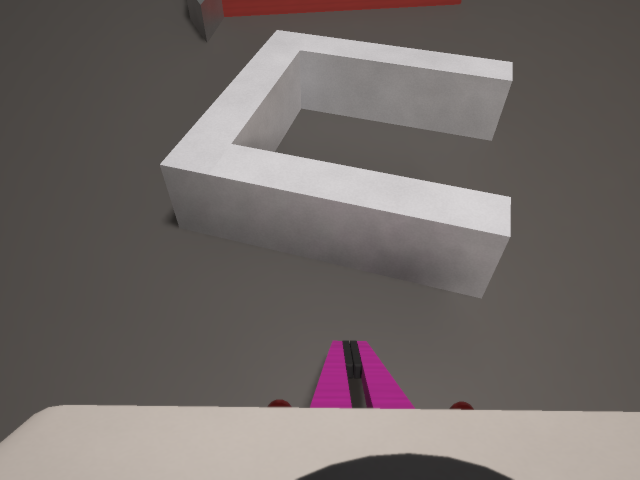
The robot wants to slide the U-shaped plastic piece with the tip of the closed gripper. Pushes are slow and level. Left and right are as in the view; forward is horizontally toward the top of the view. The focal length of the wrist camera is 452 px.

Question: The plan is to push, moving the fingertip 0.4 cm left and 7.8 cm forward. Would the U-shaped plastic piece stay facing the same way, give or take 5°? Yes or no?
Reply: Yes
